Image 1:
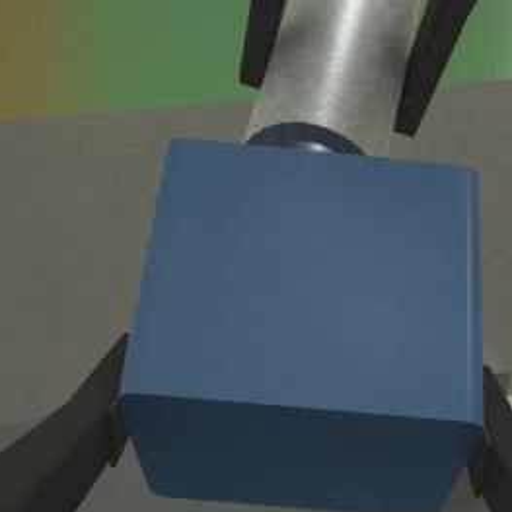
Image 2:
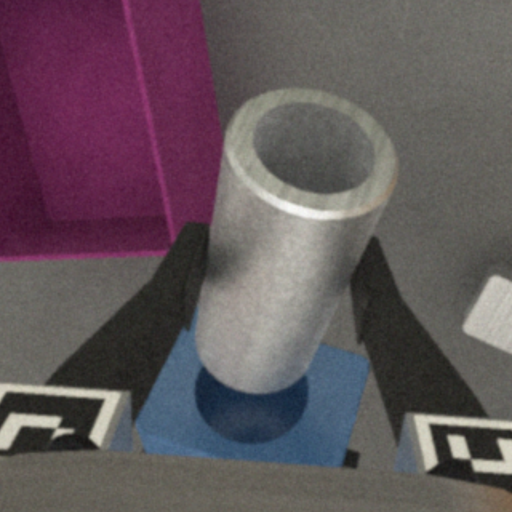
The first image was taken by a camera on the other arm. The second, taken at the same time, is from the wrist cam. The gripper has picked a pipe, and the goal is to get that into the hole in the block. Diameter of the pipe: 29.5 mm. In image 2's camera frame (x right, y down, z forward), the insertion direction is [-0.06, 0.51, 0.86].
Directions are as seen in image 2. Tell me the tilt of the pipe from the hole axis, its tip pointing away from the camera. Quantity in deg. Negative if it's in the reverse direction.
-1

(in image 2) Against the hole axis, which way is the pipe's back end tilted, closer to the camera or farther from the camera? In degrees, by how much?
1° farther

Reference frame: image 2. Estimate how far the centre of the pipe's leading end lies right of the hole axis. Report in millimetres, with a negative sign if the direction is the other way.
1

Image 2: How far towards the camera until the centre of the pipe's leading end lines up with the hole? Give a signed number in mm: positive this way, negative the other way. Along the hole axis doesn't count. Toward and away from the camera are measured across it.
6

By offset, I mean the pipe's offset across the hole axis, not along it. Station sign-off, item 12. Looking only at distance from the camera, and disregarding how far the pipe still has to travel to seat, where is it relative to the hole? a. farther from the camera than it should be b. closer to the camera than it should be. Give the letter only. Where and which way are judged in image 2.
a

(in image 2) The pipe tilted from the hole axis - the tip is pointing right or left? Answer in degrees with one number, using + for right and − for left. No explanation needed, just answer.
-8

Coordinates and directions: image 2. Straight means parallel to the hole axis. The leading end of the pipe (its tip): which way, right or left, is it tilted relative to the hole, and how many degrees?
Left, 8°
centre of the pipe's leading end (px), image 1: (307, 183)
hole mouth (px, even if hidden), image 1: (309, 230)
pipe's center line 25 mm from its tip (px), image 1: (329, 101)
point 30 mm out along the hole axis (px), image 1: (320, 113)
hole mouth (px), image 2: (252, 389)
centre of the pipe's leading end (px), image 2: (255, 339)
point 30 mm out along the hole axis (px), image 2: (253, 333)
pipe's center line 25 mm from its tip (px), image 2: (272, 282)
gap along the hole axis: 17 mm
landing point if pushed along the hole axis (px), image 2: (254, 369)
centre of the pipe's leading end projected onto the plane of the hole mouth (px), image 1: (301, 249)

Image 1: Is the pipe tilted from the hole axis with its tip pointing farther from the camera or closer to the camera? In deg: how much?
3° closer

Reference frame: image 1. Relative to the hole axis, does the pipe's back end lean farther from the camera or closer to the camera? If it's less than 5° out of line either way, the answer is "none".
none
